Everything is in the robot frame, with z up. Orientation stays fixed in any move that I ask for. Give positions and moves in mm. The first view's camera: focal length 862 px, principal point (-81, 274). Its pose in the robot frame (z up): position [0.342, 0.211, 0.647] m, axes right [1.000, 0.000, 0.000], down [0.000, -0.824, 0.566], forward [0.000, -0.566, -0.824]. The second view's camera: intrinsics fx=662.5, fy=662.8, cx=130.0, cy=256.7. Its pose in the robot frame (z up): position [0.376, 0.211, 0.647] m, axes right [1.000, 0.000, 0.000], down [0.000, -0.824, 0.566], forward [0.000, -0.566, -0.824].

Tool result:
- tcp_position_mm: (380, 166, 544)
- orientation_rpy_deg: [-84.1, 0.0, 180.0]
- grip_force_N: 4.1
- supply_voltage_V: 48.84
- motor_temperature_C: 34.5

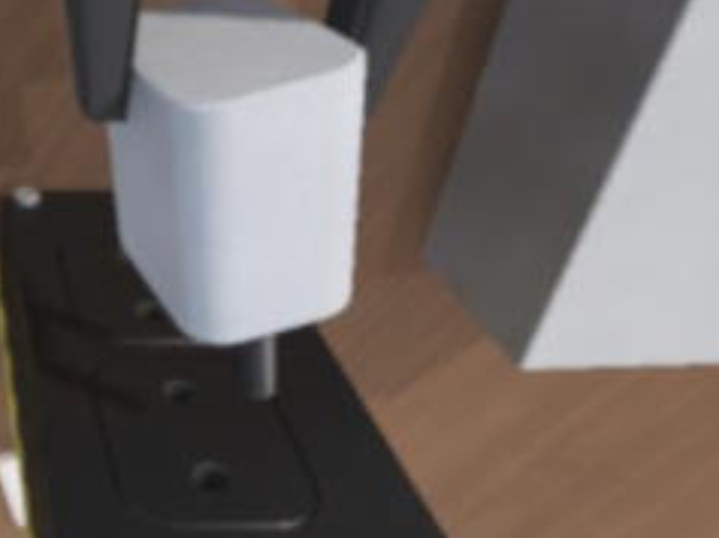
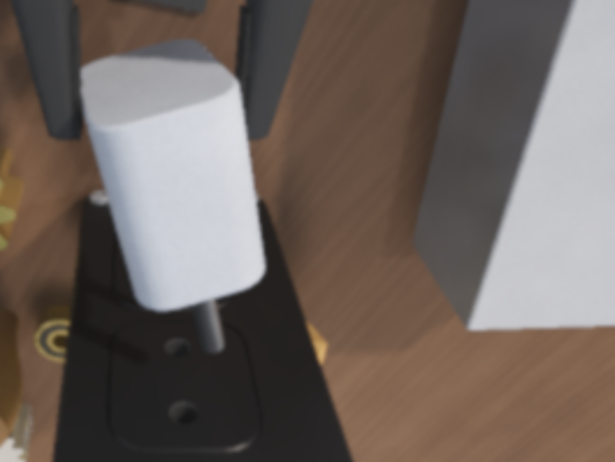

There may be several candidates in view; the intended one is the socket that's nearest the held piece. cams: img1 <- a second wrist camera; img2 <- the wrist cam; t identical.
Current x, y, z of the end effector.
(380, 166, 544)

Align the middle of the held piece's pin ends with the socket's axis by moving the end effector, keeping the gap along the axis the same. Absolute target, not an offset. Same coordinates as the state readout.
(376, 166, 548)
